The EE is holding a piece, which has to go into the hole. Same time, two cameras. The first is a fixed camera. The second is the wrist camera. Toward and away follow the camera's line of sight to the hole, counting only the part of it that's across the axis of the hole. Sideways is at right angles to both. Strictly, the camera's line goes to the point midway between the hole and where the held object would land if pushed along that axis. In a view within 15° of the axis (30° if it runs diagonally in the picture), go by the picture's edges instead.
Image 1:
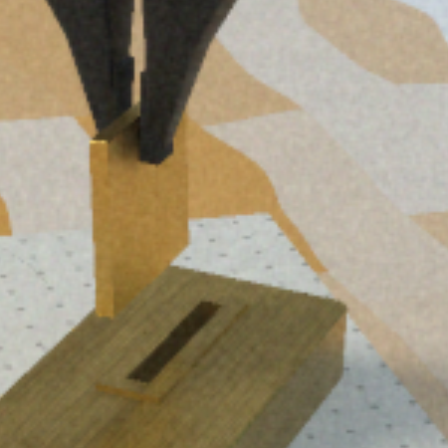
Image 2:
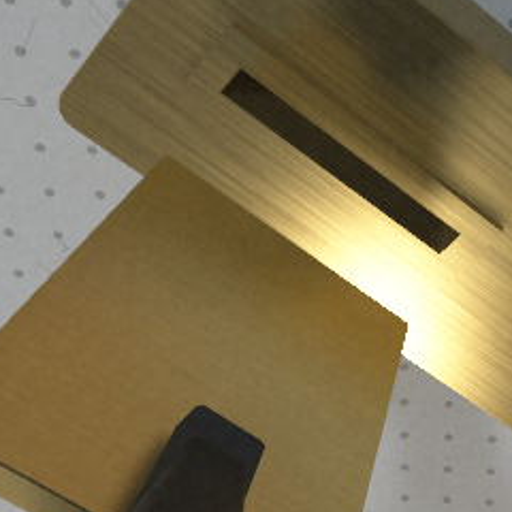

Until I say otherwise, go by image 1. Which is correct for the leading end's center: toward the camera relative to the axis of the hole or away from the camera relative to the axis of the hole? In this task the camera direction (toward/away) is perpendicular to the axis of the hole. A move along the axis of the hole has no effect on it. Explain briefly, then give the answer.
Image 1: leading end at (144, 279), hole at (176, 340)
Image 2: leading end at (285, 250), hole at (344, 165)
Let g be the gap along the axis, d the offset away from image 1's camera, and s the offset to the right in image 1
s ≈ -9.2 mm
In image 1 it looks 16.3 mm out along the axis: 0.89 g + 0.46 d = 16.3
In image 2 it looks -3.1 mm across the axis (right is positive): -0.99 d - 0.12 s = -3.1
Solving: g = 16.1 mm, d = 4.2 mm
Answer: away
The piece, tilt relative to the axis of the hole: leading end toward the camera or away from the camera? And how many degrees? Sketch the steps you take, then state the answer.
If it were straight, the piece would be seen about 64° from end-on
It's seen about 66° from end-on
Its rear end leans 66 - 64 = 2° away from the camera, so its leading end points toward the camera
Answer: toward, 2 degrees
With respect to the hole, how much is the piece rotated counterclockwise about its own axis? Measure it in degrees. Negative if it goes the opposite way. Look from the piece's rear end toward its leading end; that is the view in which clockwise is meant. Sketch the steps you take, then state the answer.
Across its leading end, its midline runs from (135, 278) to (152, 280)
Matched to the hole, that would run from (135, 278) to (152, 280)
So it's rolled about 0°
Answer: 0
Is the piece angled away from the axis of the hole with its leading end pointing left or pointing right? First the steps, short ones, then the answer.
Leading end at (144, 279)
30 mm back along its center line: (141, 177)
If it were straight, that would be at (147, 178)
The difference has a component of 6.2 px left
At about 3.79 px/mm, that's 6.2 / 3.79 = 1.6 mm
Its rear end leans asin(1.6 / 30) = 3° that way, so its leading end points right
Answer: right
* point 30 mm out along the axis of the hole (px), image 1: (179, 240)
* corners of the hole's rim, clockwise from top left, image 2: (240, 67), (460, 234), (439, 254), (220, 92)
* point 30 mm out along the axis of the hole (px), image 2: (297, 267)
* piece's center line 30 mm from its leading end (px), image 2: (207, 398)
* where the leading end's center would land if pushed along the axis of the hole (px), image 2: (311, 198)
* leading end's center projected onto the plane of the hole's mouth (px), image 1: (142, 332)
